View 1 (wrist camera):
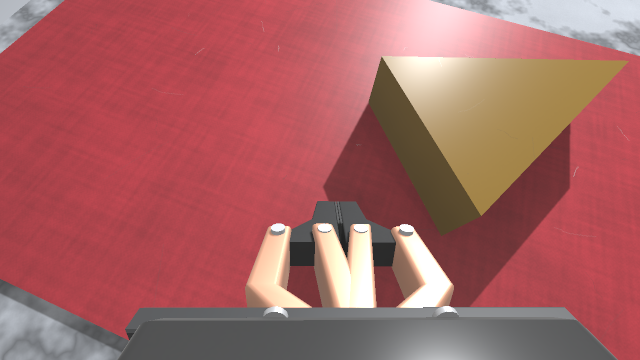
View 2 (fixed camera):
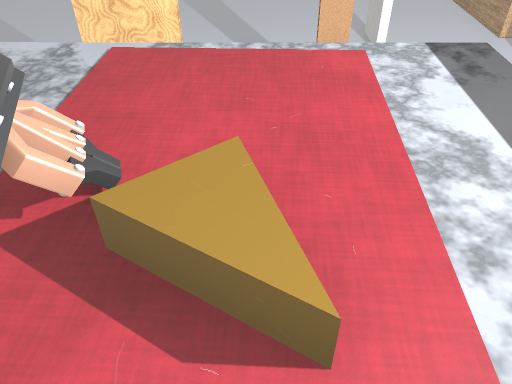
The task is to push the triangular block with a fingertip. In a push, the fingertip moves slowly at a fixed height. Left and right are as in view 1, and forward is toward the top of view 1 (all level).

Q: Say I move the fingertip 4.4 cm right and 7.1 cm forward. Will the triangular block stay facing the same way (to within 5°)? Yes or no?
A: No

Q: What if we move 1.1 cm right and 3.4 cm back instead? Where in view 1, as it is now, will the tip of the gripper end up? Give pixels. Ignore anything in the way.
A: [368, 301]
